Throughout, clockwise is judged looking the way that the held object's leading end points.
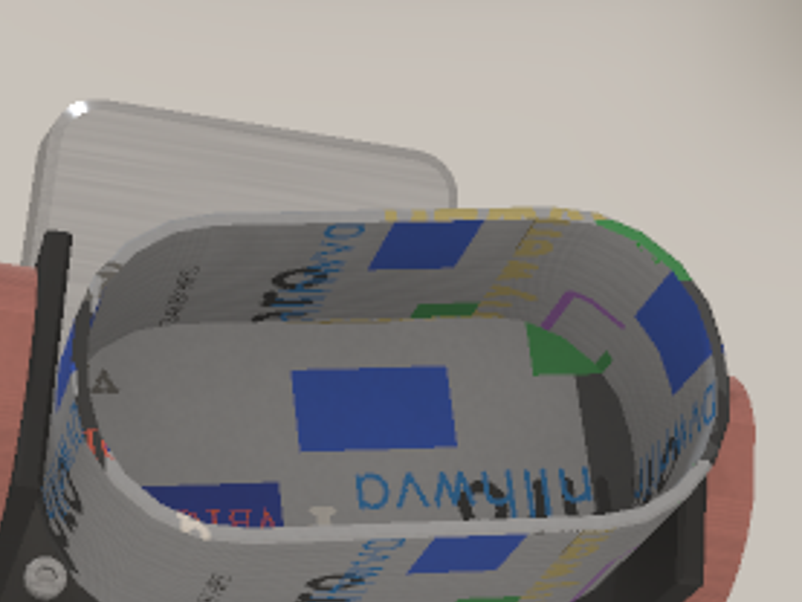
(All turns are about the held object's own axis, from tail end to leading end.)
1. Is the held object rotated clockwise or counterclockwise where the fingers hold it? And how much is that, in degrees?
clockwise, 11 degrees
